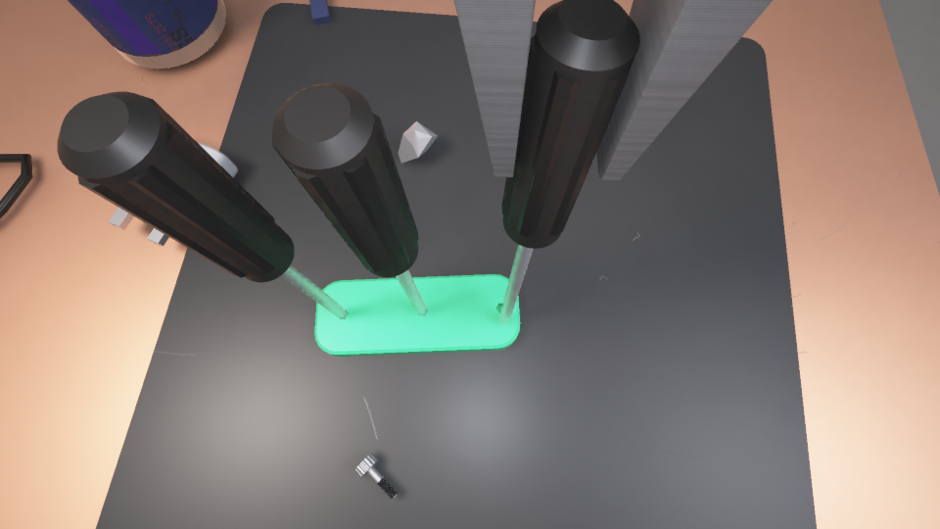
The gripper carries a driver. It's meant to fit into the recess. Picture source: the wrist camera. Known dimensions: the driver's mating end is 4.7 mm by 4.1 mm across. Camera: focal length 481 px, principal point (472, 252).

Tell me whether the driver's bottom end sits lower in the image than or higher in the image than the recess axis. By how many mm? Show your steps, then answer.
Leading end at (504, 320), recess at (501, 307)
Gap along the axis ≈ 1.6 mm
Pushed straight in, it lands at (504, 321)
Its miss has a component of 13.2 px down in the image
Scale that way ≈ 2.23 px/mm
Offset = 13.2 / 2.23 = 5.9 mm
Answer: lower, 5.9 mm
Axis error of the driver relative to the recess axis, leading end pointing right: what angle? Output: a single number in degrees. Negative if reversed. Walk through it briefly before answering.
Leading end at (504, 320)
50 mm back along its center line: (517, 275)
If it were straight, that would be at (511, 291)
The difference has a component of 6.9 px right
At about 2.93 px/mm, that's 6.9 / 2.93 = 2.4 mm
Its upper end leans asin(2.4 / 50) = 3° that way, so its leading end points left
Answer: -3
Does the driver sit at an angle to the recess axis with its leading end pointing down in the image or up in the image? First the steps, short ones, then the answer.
Leading end at (504, 320)
50 mm back along its center line: (517, 275)
If it were straight, that would be at (511, 291)
The difference has a component of 16.3 px up in the image
At about 2.83 px/mm, that's 16.3 / 2.83 = 5.8 mm
Its upper end leans asin(5.8 / 50) = 7° that way, so its leading end points down in the image
Answer: down
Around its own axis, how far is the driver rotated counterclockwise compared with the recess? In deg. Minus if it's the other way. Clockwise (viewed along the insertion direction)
-5
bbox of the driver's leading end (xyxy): [499, 315, 509, 325]
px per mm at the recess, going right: 2.3
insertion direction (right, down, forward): [0.02, 0.33, 0.94]
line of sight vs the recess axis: 13°
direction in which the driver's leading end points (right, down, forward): [-0.03, 0.44, 0.90]
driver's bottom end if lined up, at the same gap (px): (501, 307)
